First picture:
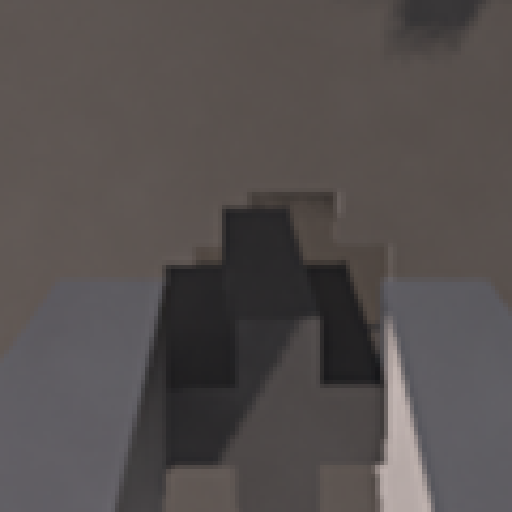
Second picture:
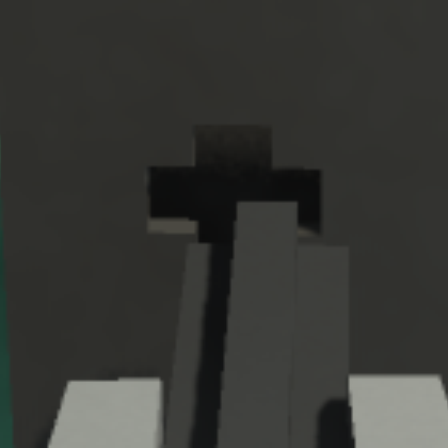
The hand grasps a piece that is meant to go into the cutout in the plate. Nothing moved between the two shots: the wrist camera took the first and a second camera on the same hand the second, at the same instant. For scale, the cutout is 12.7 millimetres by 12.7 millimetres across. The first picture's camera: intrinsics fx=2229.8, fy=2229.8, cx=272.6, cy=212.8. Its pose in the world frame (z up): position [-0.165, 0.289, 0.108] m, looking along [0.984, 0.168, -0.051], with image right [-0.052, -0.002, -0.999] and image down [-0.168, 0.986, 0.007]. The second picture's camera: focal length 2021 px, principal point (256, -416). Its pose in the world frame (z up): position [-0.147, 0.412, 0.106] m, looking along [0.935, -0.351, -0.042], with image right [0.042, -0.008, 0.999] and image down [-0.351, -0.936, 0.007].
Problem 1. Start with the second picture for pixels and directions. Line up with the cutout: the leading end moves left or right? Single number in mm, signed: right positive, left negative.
-2.8
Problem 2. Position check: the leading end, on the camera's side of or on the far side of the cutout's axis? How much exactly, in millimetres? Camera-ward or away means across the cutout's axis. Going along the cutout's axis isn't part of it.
far side, 1.0 mm
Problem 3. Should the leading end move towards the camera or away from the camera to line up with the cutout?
towards
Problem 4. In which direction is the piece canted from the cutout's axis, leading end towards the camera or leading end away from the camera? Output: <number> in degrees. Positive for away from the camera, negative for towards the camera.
0
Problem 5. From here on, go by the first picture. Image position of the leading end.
(255, 295)
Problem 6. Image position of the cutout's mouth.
(293, 288)
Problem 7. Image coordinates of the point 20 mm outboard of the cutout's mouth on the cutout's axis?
(315, 377)
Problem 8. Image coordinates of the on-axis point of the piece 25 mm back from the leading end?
(277, 418)
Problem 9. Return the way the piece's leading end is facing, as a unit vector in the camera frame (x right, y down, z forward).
[-0.05, -0.22, 0.98]
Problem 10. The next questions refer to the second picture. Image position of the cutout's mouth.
(233, 201)
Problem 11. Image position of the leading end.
(268, 269)
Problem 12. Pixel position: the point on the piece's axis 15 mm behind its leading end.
(259, 418)
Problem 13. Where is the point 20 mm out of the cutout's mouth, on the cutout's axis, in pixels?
(217, 388)
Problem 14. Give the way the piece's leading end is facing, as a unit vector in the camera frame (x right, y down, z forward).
[0.04, -0.31, 0.95]
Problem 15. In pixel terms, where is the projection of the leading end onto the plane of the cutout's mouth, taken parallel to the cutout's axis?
(271, 216)
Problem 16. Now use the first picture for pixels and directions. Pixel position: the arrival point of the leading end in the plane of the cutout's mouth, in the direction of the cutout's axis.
(251, 270)
